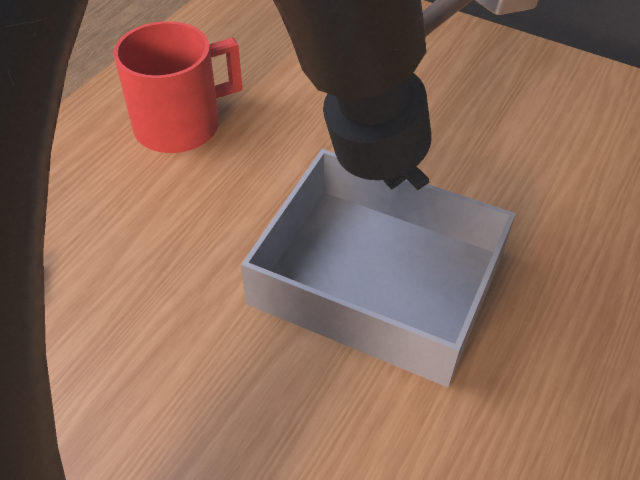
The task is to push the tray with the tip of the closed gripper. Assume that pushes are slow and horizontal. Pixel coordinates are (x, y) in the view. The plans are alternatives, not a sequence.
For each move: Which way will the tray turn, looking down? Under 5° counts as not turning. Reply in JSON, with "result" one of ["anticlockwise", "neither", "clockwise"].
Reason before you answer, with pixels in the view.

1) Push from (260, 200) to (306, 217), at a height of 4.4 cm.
Center of mass: (379, 265)
Looking along the push, its line passes 0.2 cm right of the center of mass.
That leaves almost no lever to turn it.
Answer: {"result": "neither"}

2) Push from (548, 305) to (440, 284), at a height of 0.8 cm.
Center of mass: (379, 265)
The line of the push goes through the center of mass.
That leaves almost no lever to turn it.
Answer: {"result": "neither"}
